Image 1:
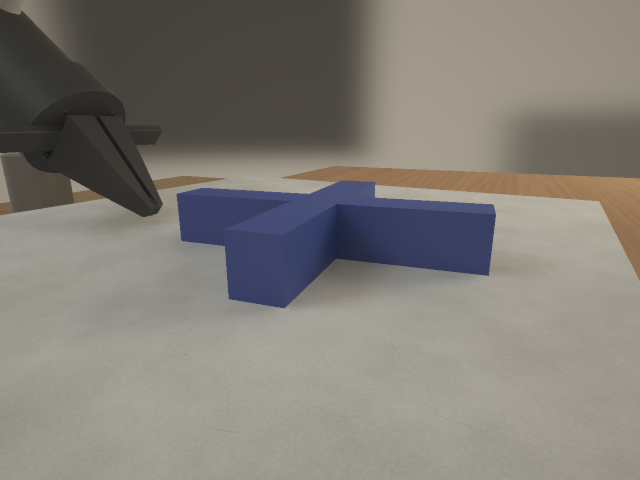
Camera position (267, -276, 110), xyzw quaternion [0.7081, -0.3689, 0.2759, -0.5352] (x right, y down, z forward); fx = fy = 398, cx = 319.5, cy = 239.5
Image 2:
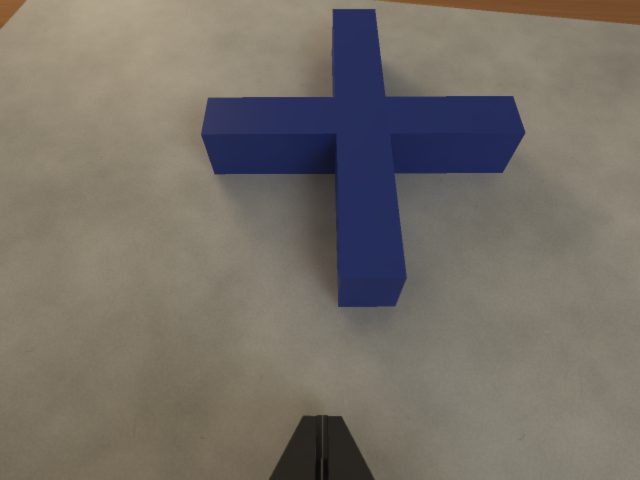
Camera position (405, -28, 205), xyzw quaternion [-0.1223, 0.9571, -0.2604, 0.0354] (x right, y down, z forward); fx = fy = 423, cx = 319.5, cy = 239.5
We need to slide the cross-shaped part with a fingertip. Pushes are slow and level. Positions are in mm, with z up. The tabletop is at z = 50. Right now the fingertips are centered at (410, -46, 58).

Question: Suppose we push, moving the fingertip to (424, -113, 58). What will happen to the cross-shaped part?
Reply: It slides along with almost no turn.
